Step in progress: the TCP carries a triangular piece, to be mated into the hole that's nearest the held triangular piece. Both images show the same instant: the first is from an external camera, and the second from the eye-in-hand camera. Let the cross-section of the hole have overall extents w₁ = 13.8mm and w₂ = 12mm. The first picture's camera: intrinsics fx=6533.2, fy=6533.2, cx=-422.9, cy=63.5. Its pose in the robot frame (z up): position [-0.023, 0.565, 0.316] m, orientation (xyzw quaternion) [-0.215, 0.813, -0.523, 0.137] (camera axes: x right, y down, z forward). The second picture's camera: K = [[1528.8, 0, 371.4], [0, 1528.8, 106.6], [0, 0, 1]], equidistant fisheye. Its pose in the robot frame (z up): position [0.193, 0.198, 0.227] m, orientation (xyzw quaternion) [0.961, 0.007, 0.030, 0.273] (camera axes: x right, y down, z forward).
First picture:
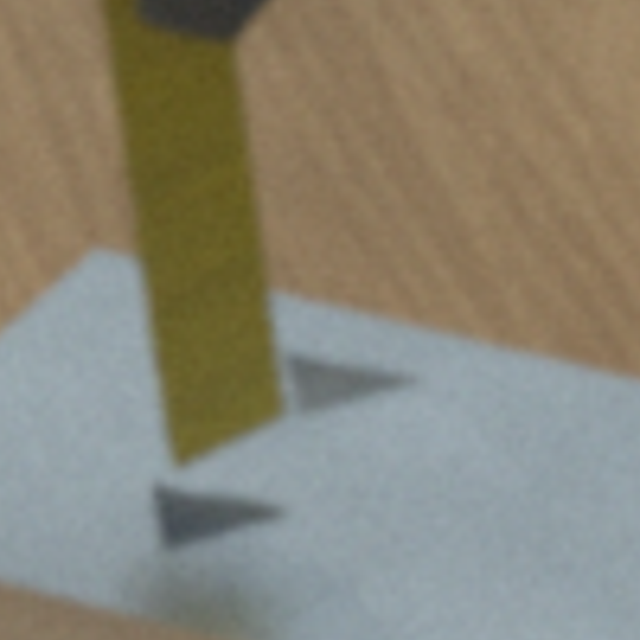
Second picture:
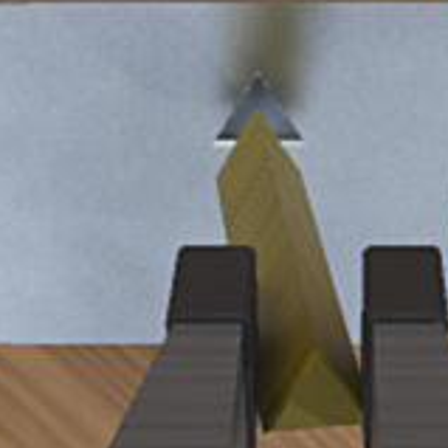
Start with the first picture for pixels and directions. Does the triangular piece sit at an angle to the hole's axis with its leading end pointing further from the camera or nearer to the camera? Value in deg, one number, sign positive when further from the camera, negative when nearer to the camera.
+5
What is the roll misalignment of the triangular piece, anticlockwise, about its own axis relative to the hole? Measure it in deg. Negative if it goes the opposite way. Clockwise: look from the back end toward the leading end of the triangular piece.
+1
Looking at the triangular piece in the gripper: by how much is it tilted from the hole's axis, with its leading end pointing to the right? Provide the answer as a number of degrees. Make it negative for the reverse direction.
+9
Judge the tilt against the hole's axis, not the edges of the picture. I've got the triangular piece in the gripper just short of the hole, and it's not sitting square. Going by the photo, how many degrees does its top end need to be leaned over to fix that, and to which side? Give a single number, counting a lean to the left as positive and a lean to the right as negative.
-9°
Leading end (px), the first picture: [206, 433]
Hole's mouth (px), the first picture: [201, 512]
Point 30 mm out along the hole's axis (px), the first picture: [215, 221]
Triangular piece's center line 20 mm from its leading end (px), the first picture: [180, 248]
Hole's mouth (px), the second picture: [258, 121]
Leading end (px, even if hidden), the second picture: [257, 151]
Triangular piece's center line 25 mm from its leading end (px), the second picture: [275, 228]
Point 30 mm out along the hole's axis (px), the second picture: [256, 236]
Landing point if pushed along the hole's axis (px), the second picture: [257, 121]
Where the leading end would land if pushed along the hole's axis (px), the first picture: [202, 512]
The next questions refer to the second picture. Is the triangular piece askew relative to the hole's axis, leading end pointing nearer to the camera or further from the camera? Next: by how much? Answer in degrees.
9 degrees further
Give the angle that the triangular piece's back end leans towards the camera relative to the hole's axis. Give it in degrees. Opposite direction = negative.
+9
